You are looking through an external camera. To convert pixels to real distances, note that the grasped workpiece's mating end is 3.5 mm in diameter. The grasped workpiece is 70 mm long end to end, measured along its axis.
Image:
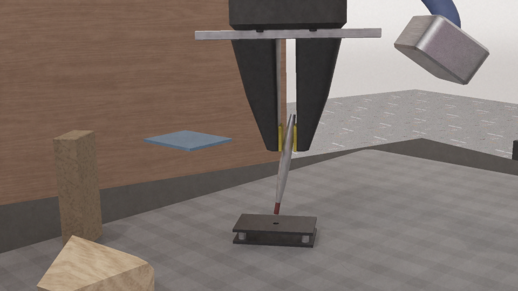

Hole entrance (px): (275, 223)
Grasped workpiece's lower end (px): (276, 213)
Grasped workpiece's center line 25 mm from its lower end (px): (282, 178)
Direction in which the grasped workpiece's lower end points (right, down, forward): [-0.16, 0.98, 0.11]
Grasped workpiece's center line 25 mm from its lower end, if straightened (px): (275, 179)
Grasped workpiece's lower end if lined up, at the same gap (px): (275, 215)

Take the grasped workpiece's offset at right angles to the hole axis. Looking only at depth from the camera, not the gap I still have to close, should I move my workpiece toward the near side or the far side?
Toward the near side.

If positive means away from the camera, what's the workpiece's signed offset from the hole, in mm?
+3 mm

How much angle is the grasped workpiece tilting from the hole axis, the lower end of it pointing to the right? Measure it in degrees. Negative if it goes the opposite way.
-10

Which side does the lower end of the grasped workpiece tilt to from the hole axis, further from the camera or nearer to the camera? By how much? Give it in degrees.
7° nearer

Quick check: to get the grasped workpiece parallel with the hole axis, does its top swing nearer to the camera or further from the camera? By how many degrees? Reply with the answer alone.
7° nearer
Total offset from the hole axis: 3 mm
